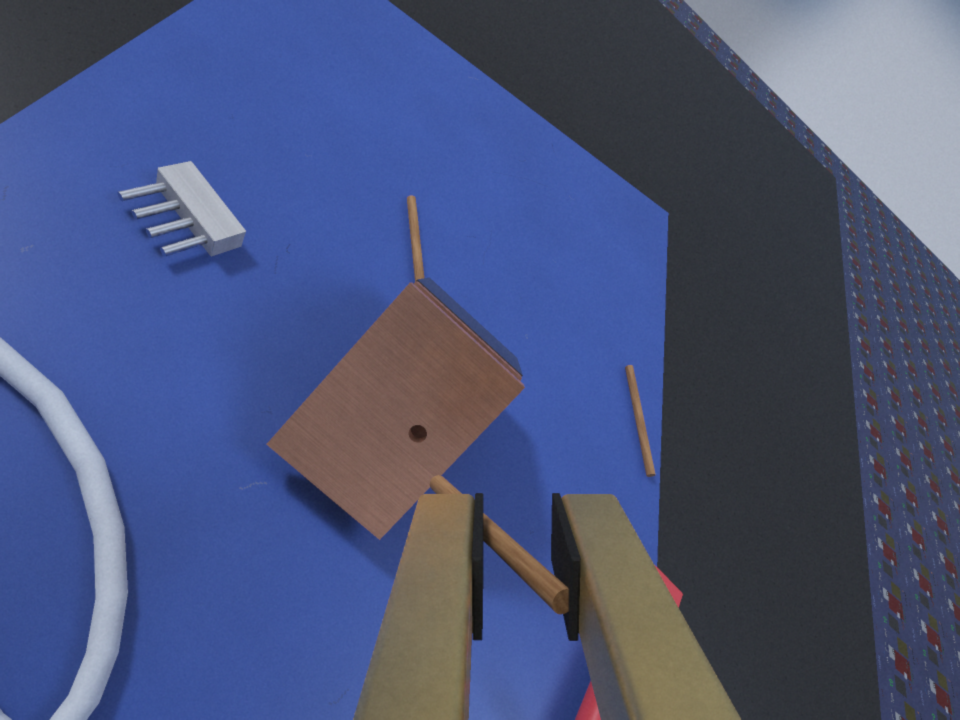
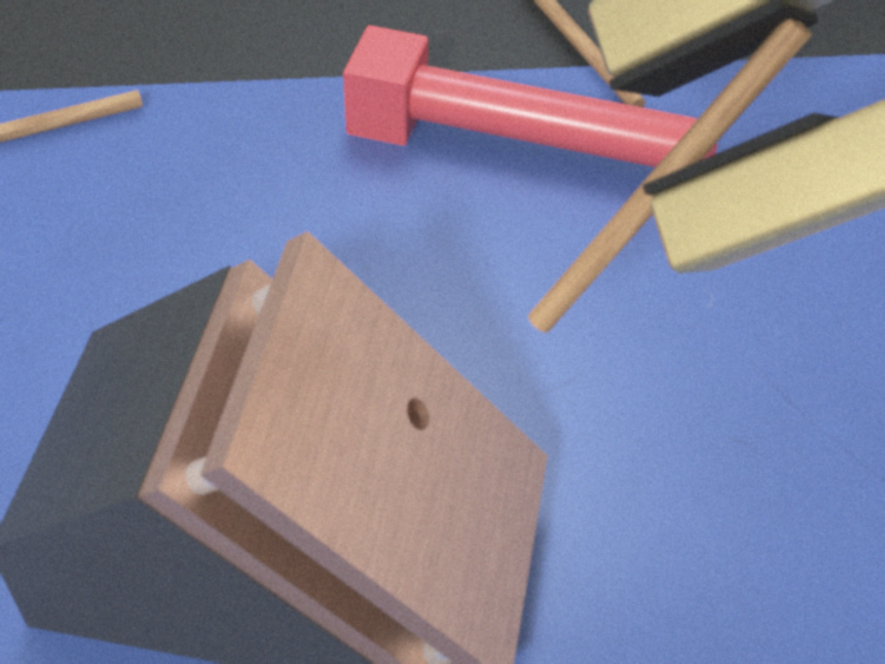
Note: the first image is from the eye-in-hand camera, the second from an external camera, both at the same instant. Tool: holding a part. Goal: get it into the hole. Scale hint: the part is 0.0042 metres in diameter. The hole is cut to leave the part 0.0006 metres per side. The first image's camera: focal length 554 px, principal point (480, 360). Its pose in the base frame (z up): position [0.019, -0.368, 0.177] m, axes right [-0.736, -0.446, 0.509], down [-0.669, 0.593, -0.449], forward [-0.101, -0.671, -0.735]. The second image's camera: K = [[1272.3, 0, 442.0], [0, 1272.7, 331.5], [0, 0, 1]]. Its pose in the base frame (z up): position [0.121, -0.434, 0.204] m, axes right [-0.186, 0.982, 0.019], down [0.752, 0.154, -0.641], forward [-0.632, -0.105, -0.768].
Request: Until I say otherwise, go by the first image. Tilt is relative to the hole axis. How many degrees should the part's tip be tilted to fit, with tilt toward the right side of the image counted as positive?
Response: 24°
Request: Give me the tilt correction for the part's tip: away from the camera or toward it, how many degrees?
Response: Toward the camera, 10°
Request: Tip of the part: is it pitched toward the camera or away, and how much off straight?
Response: Away, 10°
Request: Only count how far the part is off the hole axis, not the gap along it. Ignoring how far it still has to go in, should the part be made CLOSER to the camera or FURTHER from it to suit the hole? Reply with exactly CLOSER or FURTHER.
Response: CLOSER
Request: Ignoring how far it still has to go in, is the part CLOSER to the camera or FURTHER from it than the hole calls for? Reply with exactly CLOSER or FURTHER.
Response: FURTHER
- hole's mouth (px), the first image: (417, 433)
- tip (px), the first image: (437, 483)
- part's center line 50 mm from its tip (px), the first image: (536, 576)
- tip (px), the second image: (538, 322)
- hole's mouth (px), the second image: (418, 414)
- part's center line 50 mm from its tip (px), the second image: (756, 75)
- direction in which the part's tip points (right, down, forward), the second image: [-0.56, 0.67, 0.49]
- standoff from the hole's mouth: 23.1 mm
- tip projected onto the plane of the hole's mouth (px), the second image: (426, 364)
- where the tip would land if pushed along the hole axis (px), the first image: (444, 453)
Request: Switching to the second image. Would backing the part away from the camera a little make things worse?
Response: Yes
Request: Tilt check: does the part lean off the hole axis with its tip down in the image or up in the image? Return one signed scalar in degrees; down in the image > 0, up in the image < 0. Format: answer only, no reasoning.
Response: 25
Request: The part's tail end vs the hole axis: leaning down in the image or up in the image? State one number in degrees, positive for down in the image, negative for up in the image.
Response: -25
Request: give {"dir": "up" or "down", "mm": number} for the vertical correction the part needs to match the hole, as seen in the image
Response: {"dir": "down", "mm": 7.2}
